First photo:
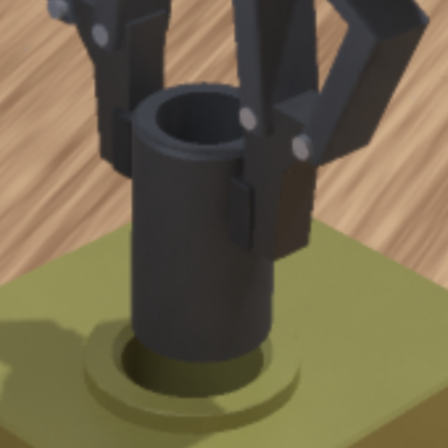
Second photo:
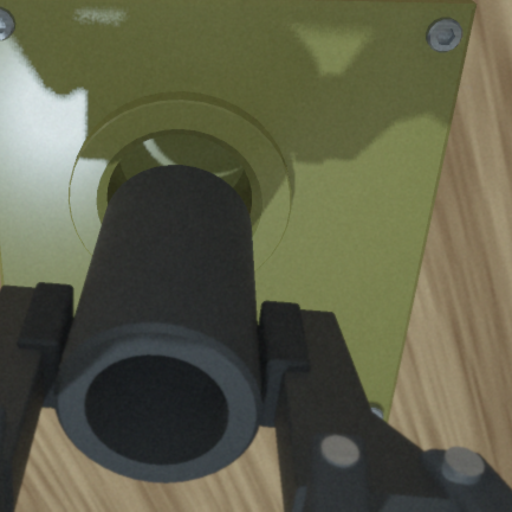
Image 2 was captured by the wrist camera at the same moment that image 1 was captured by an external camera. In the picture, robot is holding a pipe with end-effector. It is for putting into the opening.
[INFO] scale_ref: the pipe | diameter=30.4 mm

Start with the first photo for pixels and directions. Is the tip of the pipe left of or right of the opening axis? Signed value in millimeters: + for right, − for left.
2
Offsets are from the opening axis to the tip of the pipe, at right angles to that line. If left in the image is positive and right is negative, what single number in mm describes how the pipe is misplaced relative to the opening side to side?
-2 mm
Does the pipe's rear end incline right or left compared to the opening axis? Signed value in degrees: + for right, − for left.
0
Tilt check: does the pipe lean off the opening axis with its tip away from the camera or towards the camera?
away
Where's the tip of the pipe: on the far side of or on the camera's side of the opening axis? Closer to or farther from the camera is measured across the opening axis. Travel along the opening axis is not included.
far side
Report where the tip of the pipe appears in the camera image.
(201, 320)
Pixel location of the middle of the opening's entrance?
(192, 350)
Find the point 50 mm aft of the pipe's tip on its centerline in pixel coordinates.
(206, 122)
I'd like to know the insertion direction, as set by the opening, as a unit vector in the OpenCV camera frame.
[-0.05, 0.86, 0.52]
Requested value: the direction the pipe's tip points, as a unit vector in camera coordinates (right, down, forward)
[-0.06, 0.84, 0.54]
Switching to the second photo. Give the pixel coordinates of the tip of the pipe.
(176, 232)
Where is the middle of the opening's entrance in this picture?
(178, 205)
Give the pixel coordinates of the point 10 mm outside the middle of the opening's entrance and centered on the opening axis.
(177, 230)
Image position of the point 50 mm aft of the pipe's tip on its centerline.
(156, 406)
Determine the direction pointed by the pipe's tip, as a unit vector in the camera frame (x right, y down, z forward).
[0.09, -0.46, 0.88]
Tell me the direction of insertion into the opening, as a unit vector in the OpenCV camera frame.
[0.07, -0.47, 0.88]
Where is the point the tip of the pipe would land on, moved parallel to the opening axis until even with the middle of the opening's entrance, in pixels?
(178, 215)
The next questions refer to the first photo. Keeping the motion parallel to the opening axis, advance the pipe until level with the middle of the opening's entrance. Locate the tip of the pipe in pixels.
(201, 346)
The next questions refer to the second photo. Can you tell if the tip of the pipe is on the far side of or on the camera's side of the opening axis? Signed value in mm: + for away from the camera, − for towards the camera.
2
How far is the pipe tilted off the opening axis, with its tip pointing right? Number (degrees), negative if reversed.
1
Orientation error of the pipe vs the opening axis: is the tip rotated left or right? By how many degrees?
right, 1°
